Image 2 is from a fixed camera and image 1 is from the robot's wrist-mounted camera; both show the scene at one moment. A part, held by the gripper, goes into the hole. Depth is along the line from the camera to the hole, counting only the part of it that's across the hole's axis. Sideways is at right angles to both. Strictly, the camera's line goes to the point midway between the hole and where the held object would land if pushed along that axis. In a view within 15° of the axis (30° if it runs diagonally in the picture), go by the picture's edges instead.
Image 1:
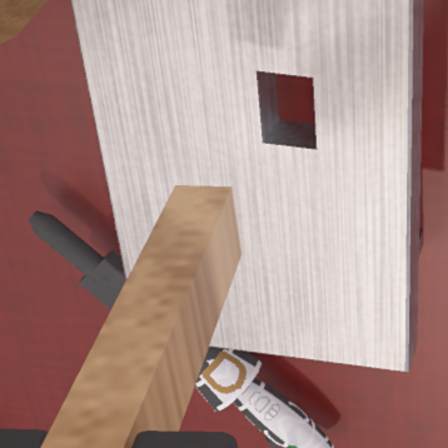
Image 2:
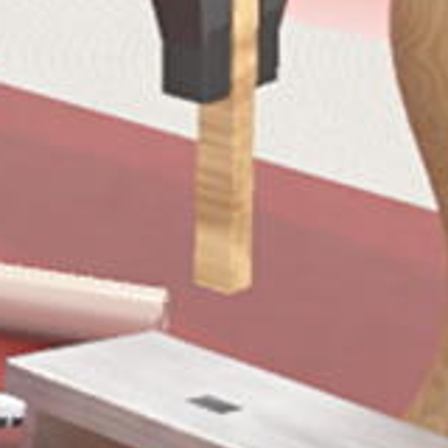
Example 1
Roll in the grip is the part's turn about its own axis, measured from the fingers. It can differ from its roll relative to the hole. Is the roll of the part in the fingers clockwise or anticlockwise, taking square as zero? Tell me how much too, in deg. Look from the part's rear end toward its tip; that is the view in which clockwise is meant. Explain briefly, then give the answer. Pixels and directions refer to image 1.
Across its tip, its midline runs from (182, 218) to (237, 220)
Square in the fingers, that would run from (182, 218) to (237, 220)
So it's rolled about 0°
Answer: 0 deg

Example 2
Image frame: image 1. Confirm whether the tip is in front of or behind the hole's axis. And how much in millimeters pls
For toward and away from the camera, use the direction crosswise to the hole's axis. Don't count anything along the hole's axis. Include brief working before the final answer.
Image 1: tip at (209, 219), hole at (287, 111)
Image 2: tip at (222, 284), hole at (214, 404)
Let g be the gap along the axis, d the offset away from image 1's camera, and s the offset to the right in image 1
s ≈ 0.1 mm
In image 1 it looks 13.1 mm out along the axis: 0.5 g + 0.86 d = 13.1
In image 2 it looks 20.1 mm out along the axis: 0.96 g + 0.29 d - 0.08 s = 20.1
Solving: g = 19.8 mm, d = 3.7 mm
Answer: behind, 3.7 mm

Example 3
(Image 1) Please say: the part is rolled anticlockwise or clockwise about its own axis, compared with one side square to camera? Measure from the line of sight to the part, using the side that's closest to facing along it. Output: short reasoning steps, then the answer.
Across its tip, its midline runs from (182, 218) to (237, 220)
Square to the camera, that would run from (183, 208) to (236, 230)
So it's rolled about 27° anticlockwise
Answer: anticlockwise
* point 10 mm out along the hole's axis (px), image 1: (258, 150)
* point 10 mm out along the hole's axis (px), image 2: (220, 348)
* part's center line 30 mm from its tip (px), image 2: (226, 112)
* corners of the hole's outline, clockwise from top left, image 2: (182, 400), (207, 394), (245, 408), (220, 414)
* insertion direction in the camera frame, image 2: [-0.11, 0.93, 0.35]
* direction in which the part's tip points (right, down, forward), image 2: [-0.01, 0.90, 0.44]
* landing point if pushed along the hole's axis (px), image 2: (208, 398)
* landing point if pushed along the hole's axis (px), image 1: (272, 132)
